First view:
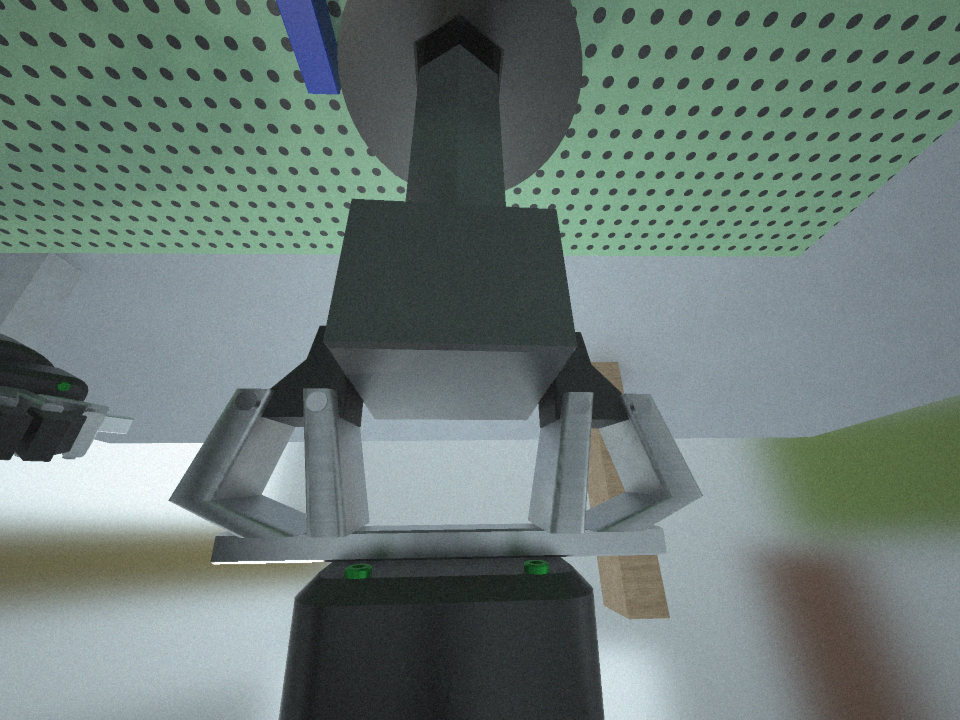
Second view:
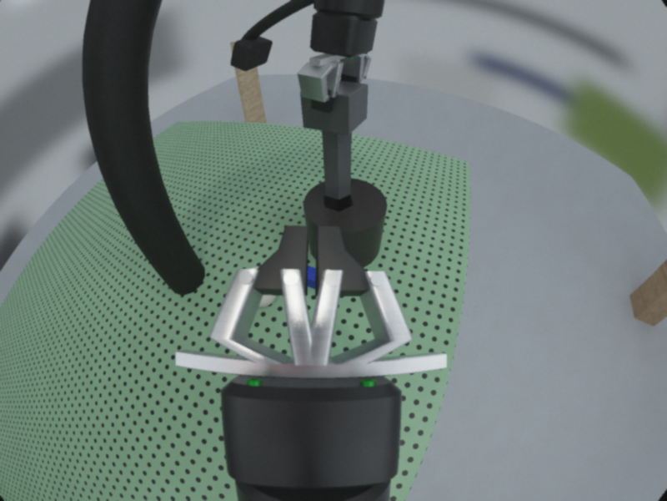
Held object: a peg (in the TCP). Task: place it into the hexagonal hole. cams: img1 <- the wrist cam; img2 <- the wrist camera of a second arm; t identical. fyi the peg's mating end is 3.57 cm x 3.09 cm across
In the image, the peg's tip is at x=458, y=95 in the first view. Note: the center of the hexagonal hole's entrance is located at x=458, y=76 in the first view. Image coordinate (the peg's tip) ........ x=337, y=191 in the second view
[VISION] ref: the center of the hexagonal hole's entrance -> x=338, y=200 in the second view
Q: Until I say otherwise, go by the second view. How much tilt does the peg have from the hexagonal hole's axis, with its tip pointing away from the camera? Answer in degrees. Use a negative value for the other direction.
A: 0
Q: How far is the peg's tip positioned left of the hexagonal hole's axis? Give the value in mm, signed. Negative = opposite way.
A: 1
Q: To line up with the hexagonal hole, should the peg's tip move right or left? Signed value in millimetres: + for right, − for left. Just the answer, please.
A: 1
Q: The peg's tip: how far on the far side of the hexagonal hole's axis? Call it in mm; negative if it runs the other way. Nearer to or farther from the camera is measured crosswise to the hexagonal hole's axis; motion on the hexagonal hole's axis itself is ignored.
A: 0
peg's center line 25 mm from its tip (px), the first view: x=457, y=131
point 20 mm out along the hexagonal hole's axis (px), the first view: x=458, y=102
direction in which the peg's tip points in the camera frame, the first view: [-0.02, -0.90, 0.44]
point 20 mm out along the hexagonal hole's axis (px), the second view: x=337, y=188
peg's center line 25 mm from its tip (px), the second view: x=337, y=174
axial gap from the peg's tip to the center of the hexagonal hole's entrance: 16 mm
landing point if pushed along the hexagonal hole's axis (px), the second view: x=337, y=200
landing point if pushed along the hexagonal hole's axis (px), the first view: x=458, y=74
